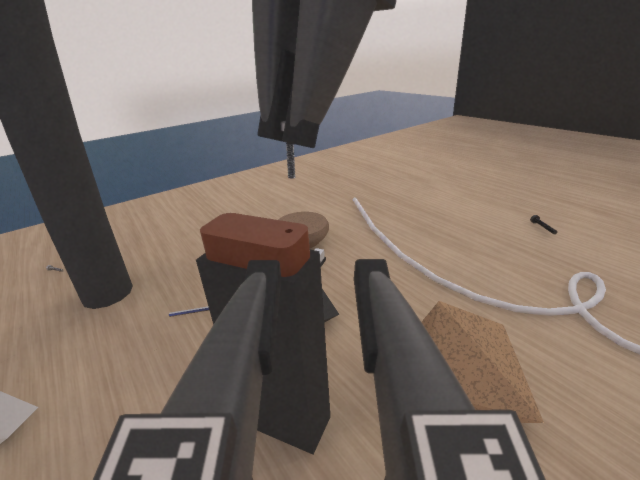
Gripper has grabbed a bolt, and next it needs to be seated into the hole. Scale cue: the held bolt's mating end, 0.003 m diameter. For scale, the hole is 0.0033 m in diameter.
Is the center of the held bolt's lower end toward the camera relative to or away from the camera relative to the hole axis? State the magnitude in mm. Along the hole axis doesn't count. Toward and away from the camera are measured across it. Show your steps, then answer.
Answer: Tip at [291, 177], hole at [288, 230]
Gap along the axis ≈ 22.7 mm
Pushed straight in, it lands at [297, 230]
Its miss has a component of 0.8 px toward the camera
Scale that way ≈ 1.15 px/mm
Offset = 0.8 / 1.15 = 0.7 mm
So: 0.7 mm toward

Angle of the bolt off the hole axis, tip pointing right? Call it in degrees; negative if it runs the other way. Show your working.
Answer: Tip at [291, 177]
10 mm back along its center line: [290, 151]
If it were straight, that would be at [289, 151]
The difference has a component of 1.3 px right
At about 2.76 px/mm, that's 1.3 / 2.76 = 0.5 mm
Its tail end leans asin(0.5 / 10) = 3° that way, so its tip points left
So: -3

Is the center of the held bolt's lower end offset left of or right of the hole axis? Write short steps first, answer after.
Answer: Tip at [291, 177], hole at [288, 230]
Gap along the axis ≈ 22.7 mm
Pushed straight in, it lands at [297, 230]
Its miss has a component of 8.2 px right
Scale that way ≈ 2.46 px/mm
Offset = 8.2 / 2.46 = 3.3 mm
So: right
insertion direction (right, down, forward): [0.06, 0.87, 0.50]
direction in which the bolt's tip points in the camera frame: [0.02, 0.90, 0.44]
